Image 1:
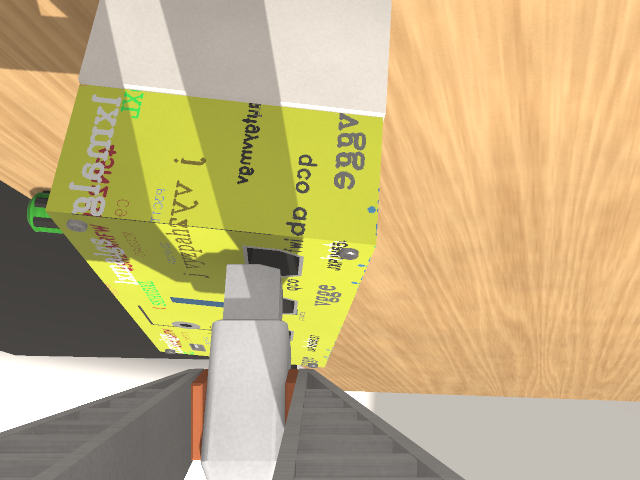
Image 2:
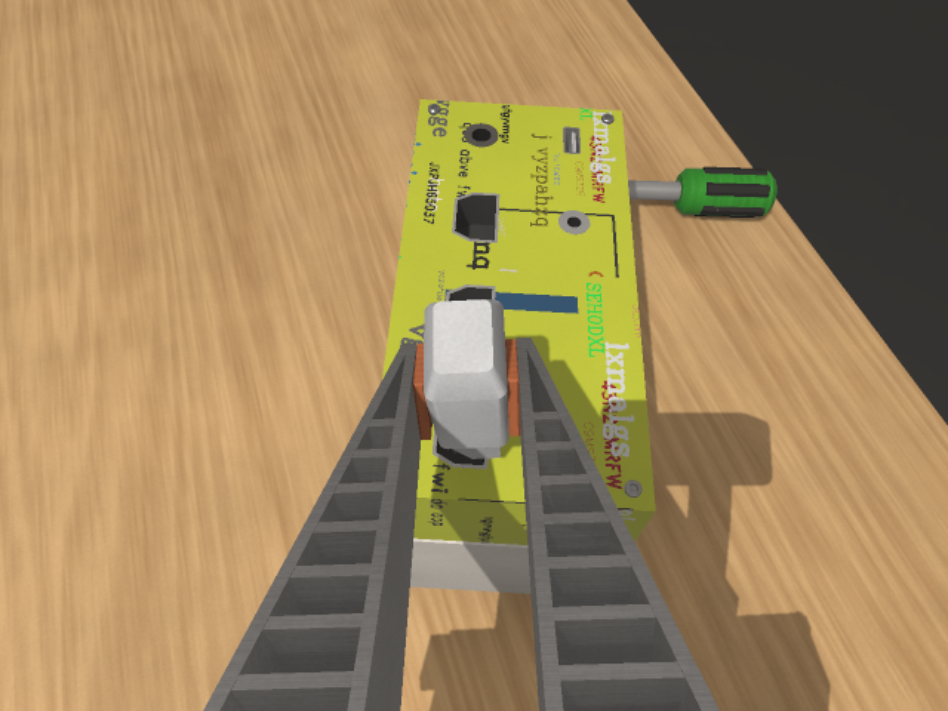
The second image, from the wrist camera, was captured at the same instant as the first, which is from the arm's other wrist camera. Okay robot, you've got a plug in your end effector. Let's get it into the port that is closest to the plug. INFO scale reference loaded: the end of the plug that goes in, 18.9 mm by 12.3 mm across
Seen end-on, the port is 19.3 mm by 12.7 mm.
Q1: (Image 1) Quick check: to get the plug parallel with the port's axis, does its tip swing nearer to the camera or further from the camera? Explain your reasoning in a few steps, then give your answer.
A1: Tip at (256,280)
30 mm back along its center line: (250,401)
If it were straight, that would be at (240,403)
The difference has a component of 1.9 px nearer to the camera
At about 0.54 px/mm, that's 1.9 / 0.54 = 3.5 mm
Its back end leans asin(3.5 / 30) = 7° that way, so its tip points further from the camera
=> nearer

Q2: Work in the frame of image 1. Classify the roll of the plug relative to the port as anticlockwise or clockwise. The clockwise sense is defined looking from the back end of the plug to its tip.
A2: anticlockwise

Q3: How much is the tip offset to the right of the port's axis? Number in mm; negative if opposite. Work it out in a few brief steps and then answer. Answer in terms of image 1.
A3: Tip at (256,280), port at (273,263)
Gap along the axis ≈ 4.8 mm
Pushed straight in, it lands at (259,261)
Its miss has a component of 14.5 px to the left
Scale that way ≈ 4.0 px/mm
Offset = 14.5 / 4.0 = 3.6 mm
=> -3.6

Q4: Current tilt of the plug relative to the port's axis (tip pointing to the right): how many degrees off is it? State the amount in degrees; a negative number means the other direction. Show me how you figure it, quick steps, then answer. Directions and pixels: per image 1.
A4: Tip at (256,280)
30 mm back along its center line: (250,401)
If it were straight, that would be at (240,403)
The difference has a component of 9.3 px to the right
At about 4.41 px/mm, that's 9.3 / 4.41 = 2.1 mm
Its back end leans asin(2.1 / 30) = 4° that way, so its tip points to the left
=> -4
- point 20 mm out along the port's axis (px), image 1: (264,342)
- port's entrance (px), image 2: (461,430)
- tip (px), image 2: (475,424)
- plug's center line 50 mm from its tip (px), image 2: (462,336)
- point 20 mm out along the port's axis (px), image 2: (462,394)
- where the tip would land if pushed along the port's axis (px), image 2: (475,432)

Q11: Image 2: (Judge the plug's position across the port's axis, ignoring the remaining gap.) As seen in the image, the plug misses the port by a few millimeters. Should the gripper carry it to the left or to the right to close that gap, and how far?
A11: To the left, 3.6 mm

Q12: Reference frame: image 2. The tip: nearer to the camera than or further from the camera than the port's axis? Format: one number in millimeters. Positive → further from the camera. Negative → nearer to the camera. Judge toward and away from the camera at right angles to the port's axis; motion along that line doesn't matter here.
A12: -0.3

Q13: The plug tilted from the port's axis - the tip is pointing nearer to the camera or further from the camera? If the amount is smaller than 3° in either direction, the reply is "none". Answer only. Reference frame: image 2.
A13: further
